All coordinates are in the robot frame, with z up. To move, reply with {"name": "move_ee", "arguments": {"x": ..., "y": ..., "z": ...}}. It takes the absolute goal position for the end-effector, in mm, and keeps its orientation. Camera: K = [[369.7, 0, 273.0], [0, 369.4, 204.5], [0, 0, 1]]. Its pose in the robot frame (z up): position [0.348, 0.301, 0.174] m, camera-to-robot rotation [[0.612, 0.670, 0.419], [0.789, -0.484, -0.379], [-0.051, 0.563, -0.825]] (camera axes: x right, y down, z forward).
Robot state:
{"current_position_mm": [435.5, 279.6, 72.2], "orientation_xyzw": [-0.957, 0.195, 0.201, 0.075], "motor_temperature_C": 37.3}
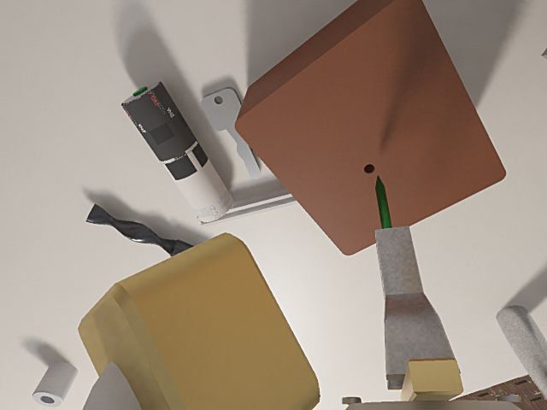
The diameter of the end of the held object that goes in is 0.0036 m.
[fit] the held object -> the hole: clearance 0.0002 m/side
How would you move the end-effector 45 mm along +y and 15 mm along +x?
{"name": "move_ee", "arguments": {"x": 450.5, "y": 324.6, "z": 72.2}}
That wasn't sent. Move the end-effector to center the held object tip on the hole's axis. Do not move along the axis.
{"name": "move_ee", "arguments": {"x": 433.8, "y": 277.8, "z": 72.2}}
